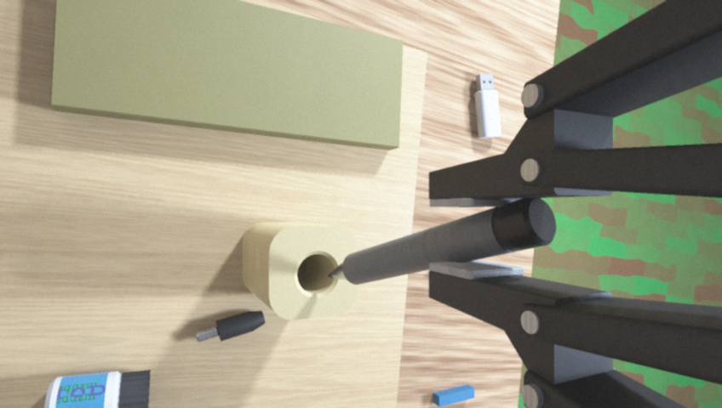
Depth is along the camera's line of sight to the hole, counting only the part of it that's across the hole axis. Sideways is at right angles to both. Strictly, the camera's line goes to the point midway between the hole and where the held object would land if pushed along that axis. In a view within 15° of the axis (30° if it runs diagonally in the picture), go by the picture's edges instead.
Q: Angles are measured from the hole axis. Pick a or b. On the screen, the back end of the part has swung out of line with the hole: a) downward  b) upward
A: b

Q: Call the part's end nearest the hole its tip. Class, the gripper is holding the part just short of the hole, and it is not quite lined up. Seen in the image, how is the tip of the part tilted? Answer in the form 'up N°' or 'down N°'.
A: down 17°

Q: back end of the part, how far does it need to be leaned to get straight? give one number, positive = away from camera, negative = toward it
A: -3°

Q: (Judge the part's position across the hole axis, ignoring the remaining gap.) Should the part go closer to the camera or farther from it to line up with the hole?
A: Closer
